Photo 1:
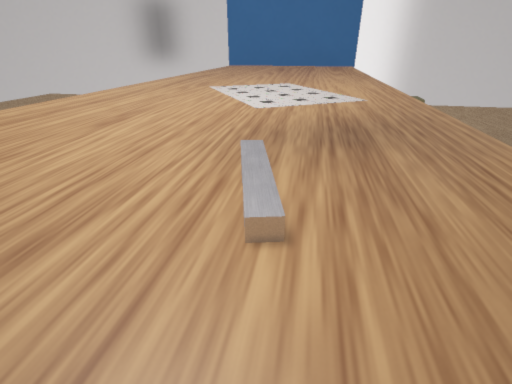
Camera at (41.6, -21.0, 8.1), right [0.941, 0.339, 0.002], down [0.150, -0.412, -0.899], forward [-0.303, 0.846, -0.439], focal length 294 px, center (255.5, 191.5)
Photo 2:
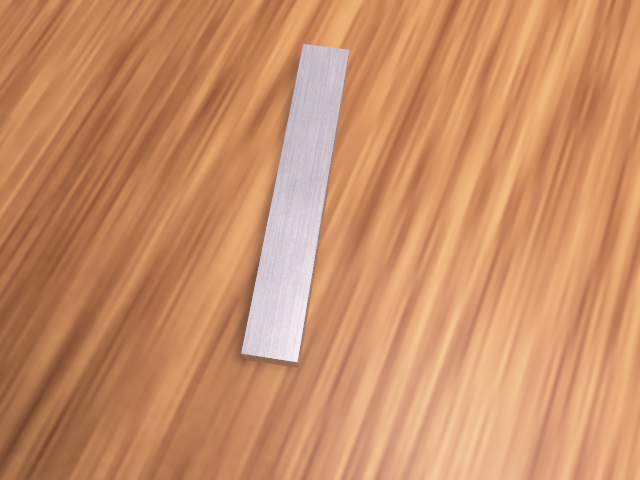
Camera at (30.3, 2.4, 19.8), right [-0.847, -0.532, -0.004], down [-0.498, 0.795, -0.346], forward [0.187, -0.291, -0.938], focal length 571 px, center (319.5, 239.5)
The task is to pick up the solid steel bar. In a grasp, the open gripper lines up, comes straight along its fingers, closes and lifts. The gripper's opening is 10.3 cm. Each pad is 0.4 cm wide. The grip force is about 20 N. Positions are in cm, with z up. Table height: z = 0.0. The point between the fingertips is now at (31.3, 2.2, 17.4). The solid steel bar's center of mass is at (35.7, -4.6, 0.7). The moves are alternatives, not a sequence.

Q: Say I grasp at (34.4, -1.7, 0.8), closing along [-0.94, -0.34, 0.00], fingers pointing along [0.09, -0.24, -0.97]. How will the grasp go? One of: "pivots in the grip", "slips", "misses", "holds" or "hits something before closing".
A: holds

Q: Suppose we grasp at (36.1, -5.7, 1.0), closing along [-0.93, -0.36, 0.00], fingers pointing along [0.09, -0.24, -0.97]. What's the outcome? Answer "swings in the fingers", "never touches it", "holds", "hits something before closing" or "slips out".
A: holds

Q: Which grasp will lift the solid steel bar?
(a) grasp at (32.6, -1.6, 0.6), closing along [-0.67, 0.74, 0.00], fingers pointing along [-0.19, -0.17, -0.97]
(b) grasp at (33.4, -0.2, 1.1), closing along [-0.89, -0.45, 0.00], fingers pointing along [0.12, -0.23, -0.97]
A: (b)

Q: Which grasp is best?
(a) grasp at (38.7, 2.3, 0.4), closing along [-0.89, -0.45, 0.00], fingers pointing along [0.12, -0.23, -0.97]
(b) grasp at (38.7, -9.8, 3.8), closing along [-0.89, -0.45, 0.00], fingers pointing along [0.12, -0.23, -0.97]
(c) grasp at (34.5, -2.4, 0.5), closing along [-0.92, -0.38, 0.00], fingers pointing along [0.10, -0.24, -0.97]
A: (c)

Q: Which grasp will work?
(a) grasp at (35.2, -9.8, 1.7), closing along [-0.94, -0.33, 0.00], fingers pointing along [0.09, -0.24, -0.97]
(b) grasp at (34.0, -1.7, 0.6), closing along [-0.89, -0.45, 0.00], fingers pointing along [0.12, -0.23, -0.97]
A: (b)
